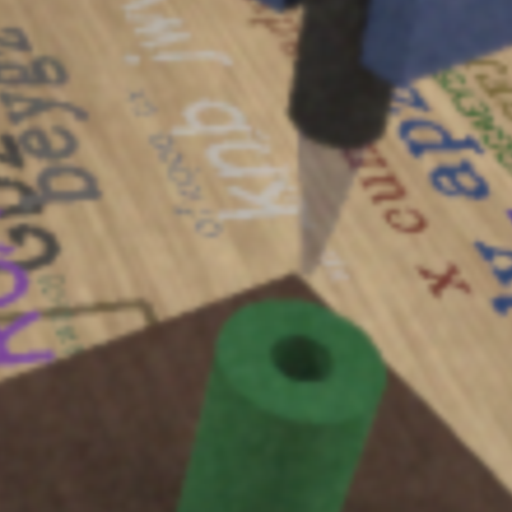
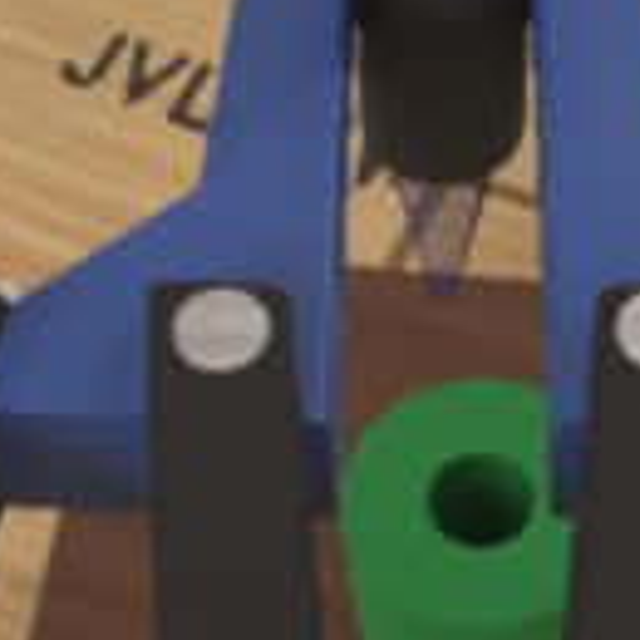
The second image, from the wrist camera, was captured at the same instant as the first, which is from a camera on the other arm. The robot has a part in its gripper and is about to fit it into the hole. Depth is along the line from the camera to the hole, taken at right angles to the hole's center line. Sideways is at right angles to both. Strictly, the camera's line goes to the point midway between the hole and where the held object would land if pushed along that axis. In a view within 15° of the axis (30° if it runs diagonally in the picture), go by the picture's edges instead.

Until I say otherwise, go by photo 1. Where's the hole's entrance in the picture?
(302, 358)
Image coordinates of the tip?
(306, 271)
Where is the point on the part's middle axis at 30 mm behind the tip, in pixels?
(349, 48)
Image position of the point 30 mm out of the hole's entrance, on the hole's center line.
(352, 171)
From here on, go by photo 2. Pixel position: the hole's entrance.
(480, 499)
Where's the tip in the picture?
(443, 294)
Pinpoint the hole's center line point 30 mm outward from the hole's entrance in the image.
(472, 307)
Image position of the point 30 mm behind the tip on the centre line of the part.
(443, 36)
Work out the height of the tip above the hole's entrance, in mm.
19.8 mm
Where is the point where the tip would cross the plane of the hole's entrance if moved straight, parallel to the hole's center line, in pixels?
(451, 419)
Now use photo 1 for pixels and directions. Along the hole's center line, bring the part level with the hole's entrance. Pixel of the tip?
(274, 392)
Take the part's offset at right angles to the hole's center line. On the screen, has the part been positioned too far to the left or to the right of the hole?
It has been positioned too far to the left.
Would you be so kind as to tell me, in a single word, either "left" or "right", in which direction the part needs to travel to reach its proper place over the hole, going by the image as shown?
right
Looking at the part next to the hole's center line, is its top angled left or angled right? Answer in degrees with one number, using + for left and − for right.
+2
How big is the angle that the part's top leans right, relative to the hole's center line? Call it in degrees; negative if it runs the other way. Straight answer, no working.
-2
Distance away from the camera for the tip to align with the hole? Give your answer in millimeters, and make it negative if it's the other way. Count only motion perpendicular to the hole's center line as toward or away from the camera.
+7.5
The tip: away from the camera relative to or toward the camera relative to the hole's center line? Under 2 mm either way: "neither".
toward
